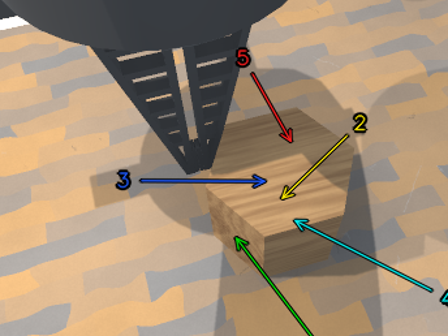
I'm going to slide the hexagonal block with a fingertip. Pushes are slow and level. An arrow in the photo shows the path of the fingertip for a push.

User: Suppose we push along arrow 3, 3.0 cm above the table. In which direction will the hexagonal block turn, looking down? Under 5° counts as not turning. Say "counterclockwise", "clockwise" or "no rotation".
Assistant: no rotation
